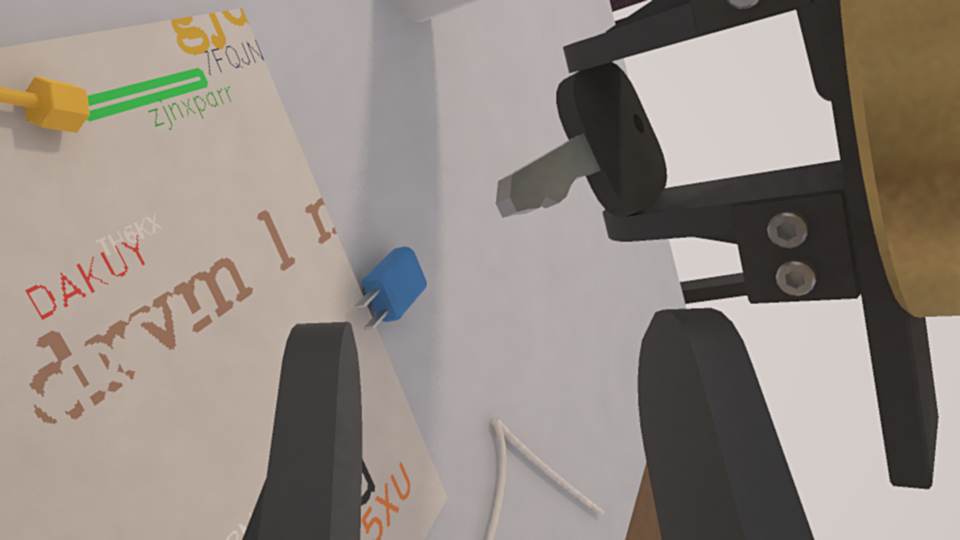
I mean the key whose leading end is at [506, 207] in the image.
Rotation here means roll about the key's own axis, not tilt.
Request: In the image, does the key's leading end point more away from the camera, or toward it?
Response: toward
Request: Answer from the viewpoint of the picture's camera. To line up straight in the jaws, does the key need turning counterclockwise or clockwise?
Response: clockwise
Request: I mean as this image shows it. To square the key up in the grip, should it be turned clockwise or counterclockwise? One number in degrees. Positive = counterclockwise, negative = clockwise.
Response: -11.5
